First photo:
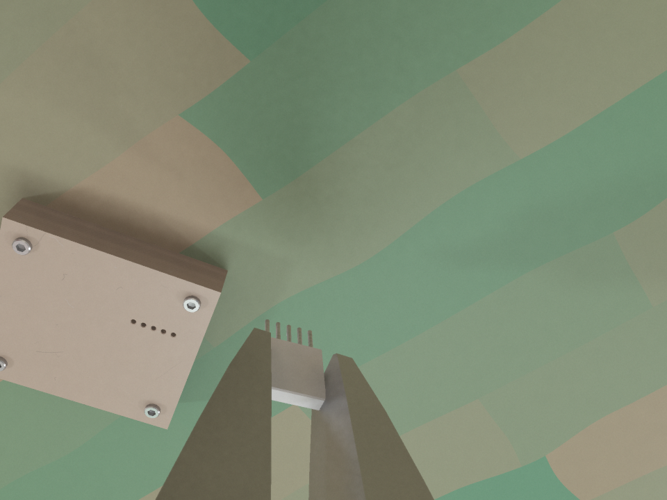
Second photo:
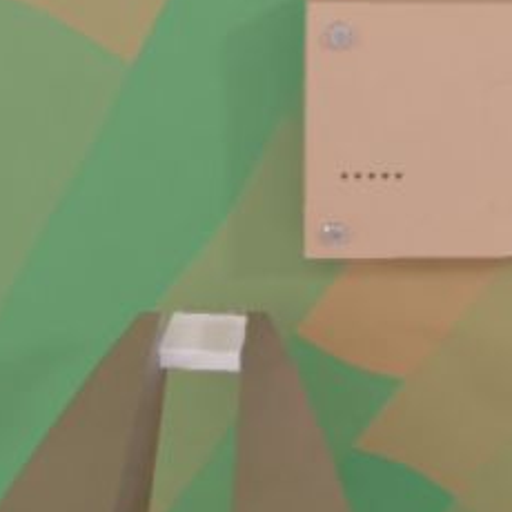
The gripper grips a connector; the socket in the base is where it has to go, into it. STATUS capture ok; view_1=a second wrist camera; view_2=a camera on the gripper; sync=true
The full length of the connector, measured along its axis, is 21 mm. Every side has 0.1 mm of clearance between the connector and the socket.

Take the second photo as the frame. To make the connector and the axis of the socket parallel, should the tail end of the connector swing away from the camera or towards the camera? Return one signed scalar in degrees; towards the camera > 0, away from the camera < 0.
-4
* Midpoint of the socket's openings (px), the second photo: (371, 176)
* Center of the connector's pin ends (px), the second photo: (218, 307)
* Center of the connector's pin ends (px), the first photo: (288, 326)
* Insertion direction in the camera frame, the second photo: [-0.07, -0.47, 0.88]
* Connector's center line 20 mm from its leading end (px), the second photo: (200, 356)
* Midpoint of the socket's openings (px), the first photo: (153, 328)

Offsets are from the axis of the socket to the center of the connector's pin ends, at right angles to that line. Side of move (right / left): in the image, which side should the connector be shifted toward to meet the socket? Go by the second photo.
Right
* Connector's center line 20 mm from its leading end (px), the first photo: (290, 393)
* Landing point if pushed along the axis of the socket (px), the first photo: (292, 300)

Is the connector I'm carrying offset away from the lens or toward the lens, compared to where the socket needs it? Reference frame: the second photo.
It's offset away from the lens.

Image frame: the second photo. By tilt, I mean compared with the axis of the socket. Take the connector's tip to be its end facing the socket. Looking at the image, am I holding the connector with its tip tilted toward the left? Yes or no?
No

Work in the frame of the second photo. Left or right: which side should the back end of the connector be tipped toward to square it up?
Right
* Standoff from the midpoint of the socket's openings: 10.6 mm
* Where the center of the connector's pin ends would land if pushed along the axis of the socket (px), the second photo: (219, 281)
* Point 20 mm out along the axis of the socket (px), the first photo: (129, 382)
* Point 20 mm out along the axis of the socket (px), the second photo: (383, 219)
